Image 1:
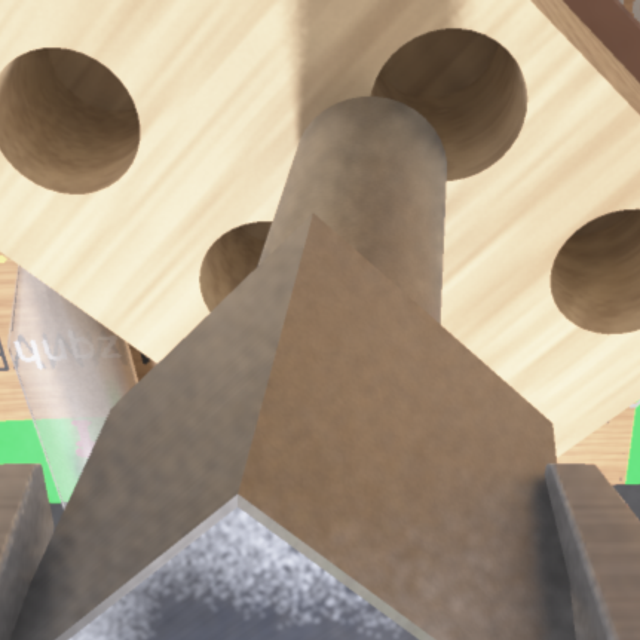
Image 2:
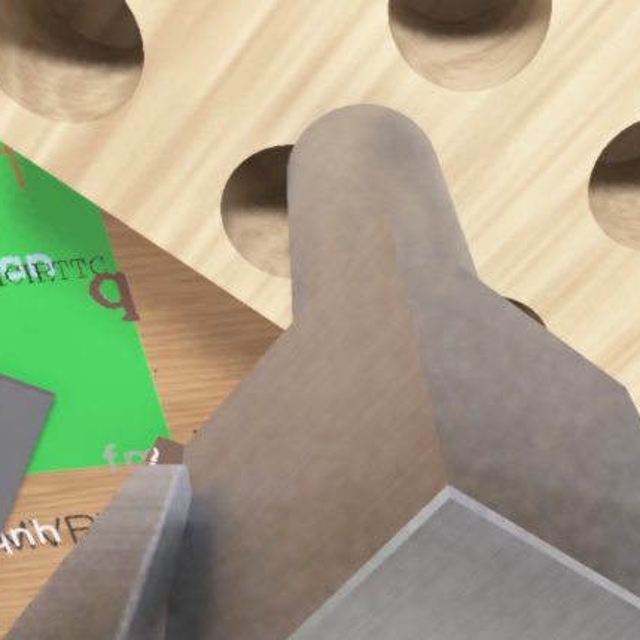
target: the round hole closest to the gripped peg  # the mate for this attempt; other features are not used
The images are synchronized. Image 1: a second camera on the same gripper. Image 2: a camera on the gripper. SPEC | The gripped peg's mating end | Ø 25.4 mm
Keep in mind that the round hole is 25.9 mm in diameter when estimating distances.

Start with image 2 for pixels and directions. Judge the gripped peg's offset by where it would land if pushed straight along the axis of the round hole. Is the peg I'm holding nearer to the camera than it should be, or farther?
It's nearer than it should be.
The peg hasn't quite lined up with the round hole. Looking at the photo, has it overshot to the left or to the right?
It has overshot to the right.
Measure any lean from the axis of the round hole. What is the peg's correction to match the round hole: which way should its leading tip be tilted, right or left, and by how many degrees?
Right, 5 degrees
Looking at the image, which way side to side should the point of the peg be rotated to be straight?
Right
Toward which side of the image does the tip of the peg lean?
Left
